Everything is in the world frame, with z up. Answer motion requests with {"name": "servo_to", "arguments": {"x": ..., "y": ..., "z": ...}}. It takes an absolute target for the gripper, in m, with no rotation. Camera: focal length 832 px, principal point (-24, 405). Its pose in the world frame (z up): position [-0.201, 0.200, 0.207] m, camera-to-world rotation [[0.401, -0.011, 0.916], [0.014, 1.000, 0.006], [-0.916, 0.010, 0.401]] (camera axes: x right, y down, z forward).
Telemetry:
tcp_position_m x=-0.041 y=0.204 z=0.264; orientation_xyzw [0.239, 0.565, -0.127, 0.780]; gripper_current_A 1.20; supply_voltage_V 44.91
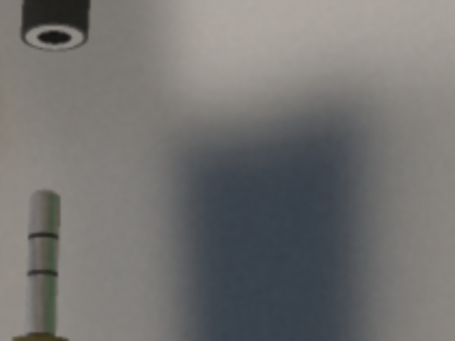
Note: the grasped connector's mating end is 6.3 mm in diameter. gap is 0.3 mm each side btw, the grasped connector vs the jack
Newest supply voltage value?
44.91 V
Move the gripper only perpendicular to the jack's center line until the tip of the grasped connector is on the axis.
{"name": "servo_to", "arguments": {"x": -0.046, "y": 0.204, "z": 0.262}}
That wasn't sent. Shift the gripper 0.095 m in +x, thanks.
{"name": "servo_to", "arguments": {"x": 0.054, "y": 0.204, "z": 0.264}}
